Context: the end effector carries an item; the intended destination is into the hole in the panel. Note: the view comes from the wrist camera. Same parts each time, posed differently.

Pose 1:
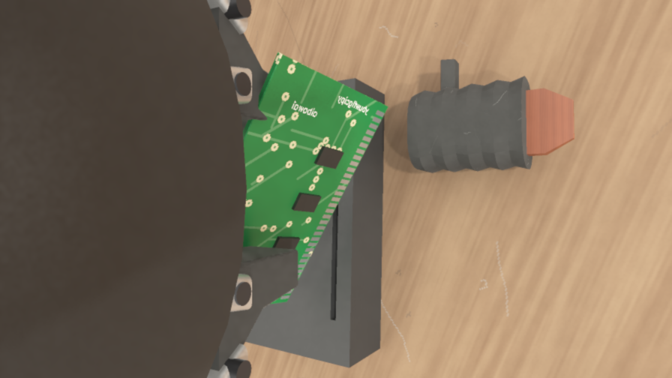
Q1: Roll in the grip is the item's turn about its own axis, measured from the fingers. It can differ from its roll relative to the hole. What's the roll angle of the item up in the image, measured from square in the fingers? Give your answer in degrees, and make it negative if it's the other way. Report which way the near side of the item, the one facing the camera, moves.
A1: -30

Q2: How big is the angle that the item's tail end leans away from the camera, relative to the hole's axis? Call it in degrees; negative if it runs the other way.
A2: 7

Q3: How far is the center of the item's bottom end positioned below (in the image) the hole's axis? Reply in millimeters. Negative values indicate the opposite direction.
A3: -0.6

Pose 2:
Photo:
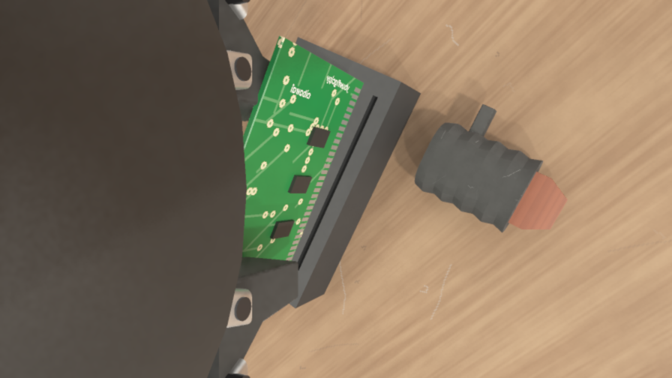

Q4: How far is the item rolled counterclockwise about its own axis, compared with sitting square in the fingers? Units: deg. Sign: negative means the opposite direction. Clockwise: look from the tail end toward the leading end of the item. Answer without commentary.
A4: -25

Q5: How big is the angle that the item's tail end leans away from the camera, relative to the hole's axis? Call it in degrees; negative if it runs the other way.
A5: -1

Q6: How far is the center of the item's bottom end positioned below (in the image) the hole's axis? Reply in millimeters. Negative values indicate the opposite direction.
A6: -0.2

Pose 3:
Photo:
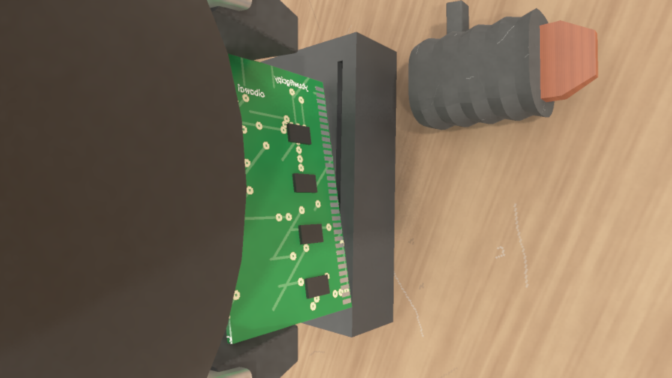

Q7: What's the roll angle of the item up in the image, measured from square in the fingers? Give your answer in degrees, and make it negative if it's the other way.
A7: 11

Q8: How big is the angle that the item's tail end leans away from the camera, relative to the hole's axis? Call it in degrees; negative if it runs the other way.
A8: -1

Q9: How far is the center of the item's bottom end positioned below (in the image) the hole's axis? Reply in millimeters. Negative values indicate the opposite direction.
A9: 5.4

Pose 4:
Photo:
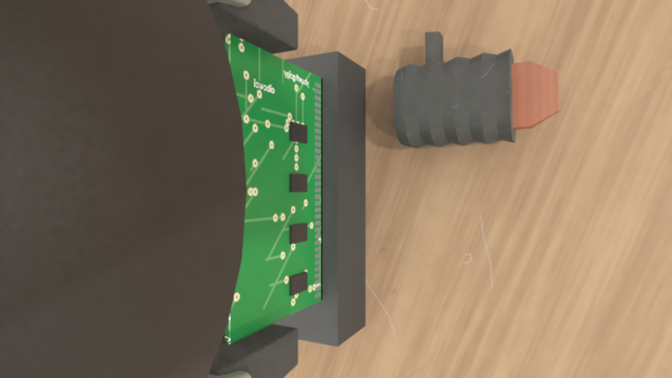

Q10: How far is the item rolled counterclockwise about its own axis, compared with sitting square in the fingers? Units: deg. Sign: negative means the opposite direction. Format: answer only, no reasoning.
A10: 0

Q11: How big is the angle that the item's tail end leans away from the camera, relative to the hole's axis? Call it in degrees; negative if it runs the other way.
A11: 0

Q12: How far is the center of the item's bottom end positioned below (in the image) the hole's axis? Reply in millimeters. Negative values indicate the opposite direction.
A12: 0.0

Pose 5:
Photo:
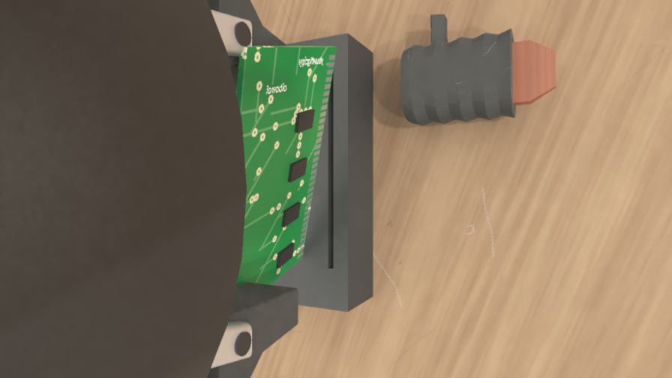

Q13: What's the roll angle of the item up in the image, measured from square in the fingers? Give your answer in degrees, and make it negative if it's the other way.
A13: -19

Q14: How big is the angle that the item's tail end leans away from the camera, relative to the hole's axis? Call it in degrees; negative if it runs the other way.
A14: -3

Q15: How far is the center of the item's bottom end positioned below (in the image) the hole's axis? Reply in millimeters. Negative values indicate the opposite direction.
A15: 0.0

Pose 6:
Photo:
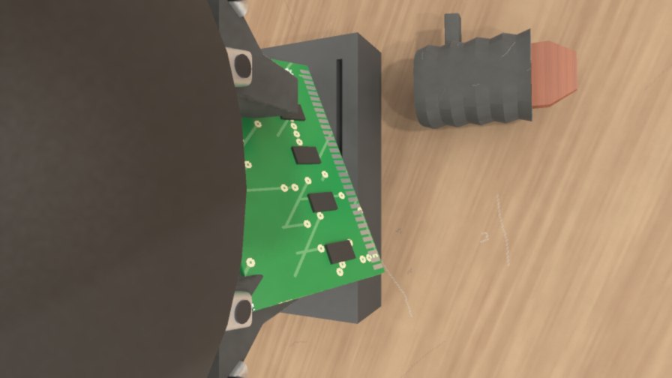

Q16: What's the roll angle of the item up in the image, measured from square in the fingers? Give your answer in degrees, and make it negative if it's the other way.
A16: 25

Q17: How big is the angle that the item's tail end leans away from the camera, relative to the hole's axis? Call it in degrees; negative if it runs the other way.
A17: 20

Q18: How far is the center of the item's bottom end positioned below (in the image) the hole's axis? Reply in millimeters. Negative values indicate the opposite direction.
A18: -2.0

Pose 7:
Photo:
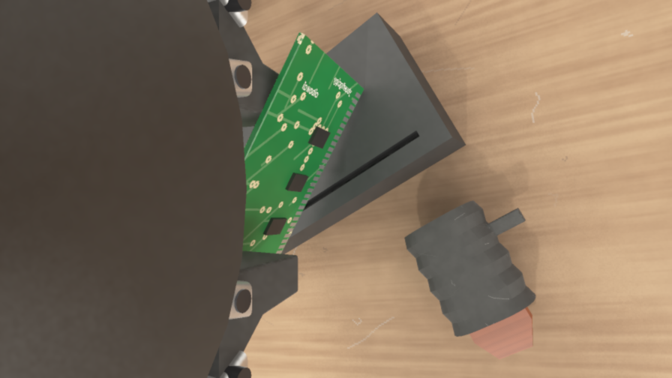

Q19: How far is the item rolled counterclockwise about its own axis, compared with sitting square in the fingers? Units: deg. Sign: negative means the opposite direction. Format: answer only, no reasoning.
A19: -28

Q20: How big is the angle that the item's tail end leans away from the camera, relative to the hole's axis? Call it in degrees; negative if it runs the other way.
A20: -6

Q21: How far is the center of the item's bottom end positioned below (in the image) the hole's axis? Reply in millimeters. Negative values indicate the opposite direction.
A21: -1.4

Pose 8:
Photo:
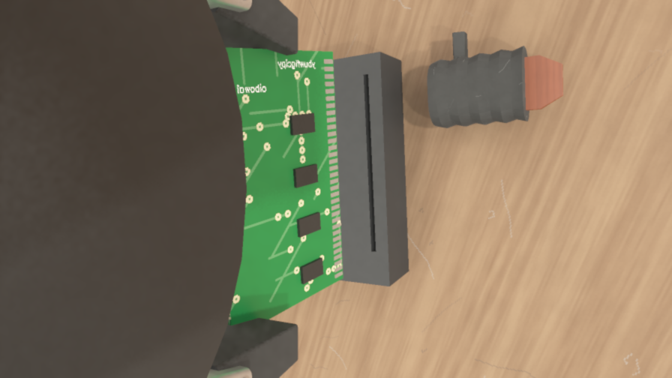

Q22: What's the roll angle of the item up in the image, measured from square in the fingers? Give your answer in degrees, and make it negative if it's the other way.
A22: -7

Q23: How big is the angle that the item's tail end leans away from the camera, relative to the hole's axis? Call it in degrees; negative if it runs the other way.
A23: 13
